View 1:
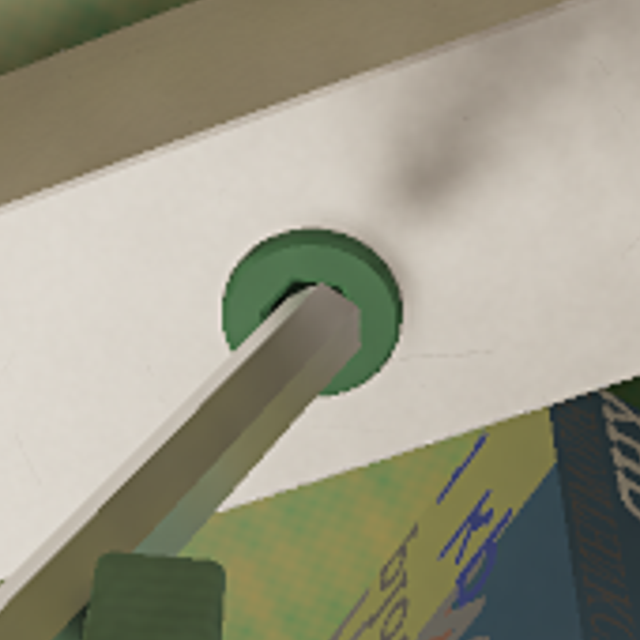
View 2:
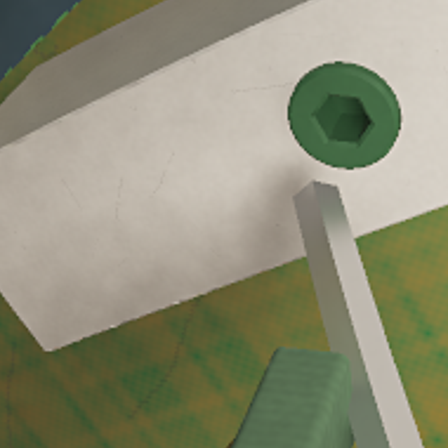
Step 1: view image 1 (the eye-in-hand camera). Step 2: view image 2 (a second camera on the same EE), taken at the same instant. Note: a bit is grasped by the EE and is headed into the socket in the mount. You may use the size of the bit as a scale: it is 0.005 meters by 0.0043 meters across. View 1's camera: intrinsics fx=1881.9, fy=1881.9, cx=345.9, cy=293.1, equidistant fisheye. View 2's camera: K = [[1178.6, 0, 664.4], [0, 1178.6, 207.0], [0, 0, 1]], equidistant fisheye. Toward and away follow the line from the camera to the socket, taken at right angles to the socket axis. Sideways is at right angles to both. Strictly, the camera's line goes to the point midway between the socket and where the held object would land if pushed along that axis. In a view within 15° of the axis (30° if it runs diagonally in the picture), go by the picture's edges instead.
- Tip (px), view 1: (326, 320)
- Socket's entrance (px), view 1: (311, 321)
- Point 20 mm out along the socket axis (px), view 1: (297, 495)
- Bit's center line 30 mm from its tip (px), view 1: (59, 603)
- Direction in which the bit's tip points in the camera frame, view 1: [0.38, -0.41, 0.83]
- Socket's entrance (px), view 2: (341, 121)
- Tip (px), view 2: (317, 201)
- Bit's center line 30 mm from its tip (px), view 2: (376, 405)
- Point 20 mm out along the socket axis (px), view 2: (289, 236)
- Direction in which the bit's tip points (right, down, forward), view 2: [-0.38, -0.49, 0.78]
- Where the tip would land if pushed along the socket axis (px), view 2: (336, 158)
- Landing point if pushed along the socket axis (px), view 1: (330, 261)
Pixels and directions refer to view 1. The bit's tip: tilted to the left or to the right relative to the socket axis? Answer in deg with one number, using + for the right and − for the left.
21
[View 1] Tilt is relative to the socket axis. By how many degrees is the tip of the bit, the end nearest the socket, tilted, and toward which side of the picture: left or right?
21° to the right
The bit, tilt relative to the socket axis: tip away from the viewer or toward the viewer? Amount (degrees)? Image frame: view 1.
Toward, 2°
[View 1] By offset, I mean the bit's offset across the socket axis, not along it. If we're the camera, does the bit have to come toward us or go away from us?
away from us
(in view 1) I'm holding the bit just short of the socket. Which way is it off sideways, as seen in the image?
Right.
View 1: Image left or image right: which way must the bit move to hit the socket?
Image left
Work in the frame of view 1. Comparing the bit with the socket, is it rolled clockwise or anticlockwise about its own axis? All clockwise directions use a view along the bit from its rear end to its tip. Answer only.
Clockwise
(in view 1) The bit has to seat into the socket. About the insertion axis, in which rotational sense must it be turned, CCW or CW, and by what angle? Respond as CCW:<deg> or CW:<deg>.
CCW:18
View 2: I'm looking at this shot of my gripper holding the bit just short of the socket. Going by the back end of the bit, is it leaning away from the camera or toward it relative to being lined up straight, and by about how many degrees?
Toward the camera, 11°
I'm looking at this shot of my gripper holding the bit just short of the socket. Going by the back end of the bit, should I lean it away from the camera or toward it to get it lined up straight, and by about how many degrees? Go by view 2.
Away from the camera, 11°
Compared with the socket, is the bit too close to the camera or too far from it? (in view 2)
Too far
